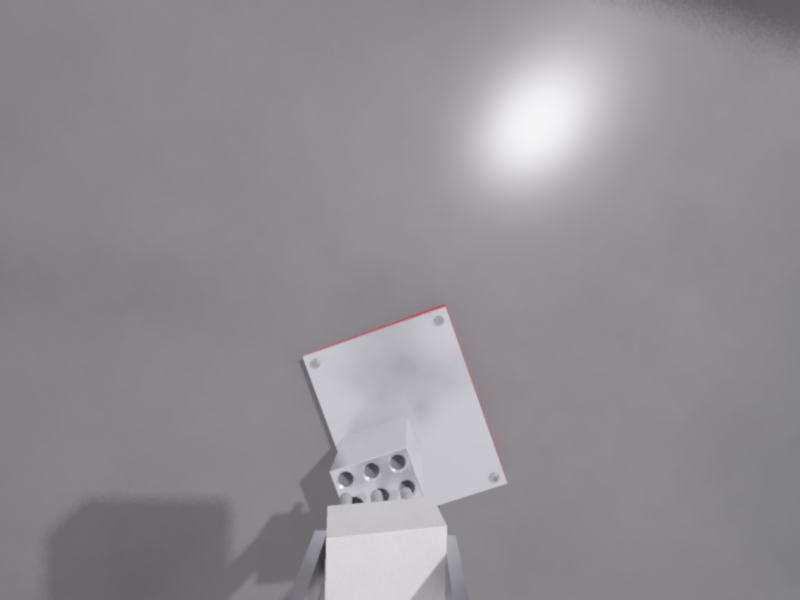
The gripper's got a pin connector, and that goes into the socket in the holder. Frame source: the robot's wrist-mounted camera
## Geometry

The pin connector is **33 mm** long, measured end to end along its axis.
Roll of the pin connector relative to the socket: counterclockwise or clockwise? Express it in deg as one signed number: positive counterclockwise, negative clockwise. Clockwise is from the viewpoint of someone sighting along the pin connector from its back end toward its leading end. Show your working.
Across its leading end, its midline runs from (340, 514) to (409, 507)
Matched to the socket, that would run from (342, 526) to (407, 495)
So it's rolled about 21° clockwise
Answer: -21
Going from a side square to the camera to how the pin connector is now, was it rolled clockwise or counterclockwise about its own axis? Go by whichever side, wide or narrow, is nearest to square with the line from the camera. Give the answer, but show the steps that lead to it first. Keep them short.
Across its leading end, its midline runs from (340, 514) to (409, 507)
Square to the camera, that would run from (341, 521) to (408, 500)
So it's rolled about 12° clockwise
Answer: Clockwise
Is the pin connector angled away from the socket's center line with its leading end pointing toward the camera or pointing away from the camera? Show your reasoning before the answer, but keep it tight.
Leading end at (375, 511)
30 mm back along its center line: (386, 568)
If it were straight, that would be at (365, 577)
The difference has a component of 10.5 px toward the camera
At about 3.07 px/mm, that's 10.5 / 3.07 = 3.4 mm
Its back end leans asin(3.4 / 30) = 7° that way, so its leading end points away from the camera
Answer: Away
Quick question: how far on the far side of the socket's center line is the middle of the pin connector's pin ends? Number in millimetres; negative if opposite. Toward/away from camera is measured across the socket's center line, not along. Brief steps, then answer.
Leading end at (375, 511), socket at (376, 484)
Gap along the axis ≈ 11.9 mm
Pushed straight in, it lands at (378, 492)
Its miss has a component of 7.2 px away from the camera
Scale that way ≈ 2.23 px/mm
Offset = 7.2 / 2.23 = 3.2 mm
Answer: 3.2
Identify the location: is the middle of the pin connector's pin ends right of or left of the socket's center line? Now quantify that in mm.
Right, 1.6 mm
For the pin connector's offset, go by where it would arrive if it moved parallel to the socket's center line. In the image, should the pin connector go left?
Yes
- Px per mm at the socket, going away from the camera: 2.2
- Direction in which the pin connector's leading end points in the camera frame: [-0.18, 0.02, 0.98]
